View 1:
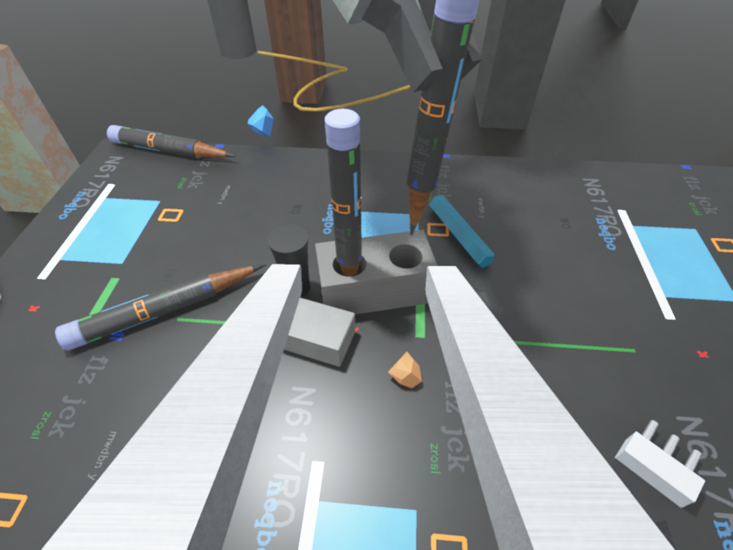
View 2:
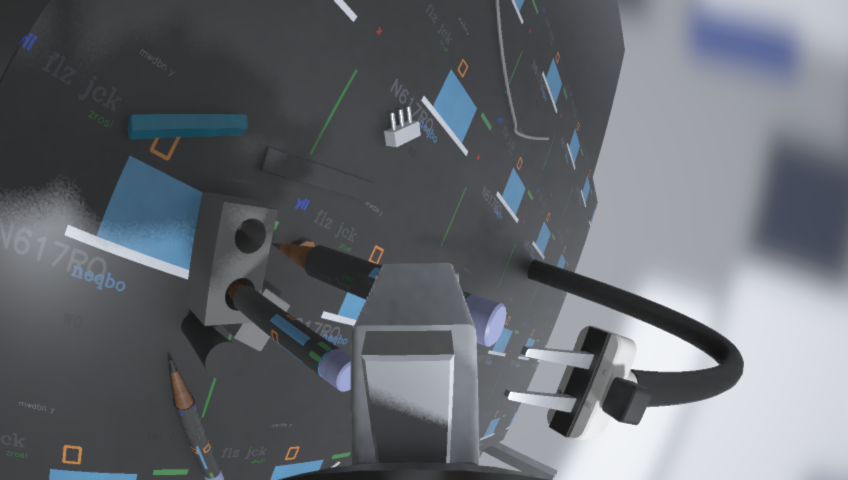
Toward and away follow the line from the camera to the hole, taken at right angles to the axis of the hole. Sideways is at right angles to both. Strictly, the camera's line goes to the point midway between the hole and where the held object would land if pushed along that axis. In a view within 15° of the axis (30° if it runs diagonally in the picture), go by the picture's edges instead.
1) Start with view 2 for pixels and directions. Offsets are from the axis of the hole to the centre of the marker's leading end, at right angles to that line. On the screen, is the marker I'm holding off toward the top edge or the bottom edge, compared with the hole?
top
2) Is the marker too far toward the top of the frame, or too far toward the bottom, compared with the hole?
Too far toward the top
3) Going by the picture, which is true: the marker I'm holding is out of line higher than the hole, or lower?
higher
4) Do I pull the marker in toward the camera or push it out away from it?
Pull it in toward the camera, 2.0 mm.
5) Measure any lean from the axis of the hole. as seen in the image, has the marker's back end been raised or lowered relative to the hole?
it's been raised.
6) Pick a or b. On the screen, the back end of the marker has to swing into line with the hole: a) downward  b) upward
a
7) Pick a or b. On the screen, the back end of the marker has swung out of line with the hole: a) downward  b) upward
b
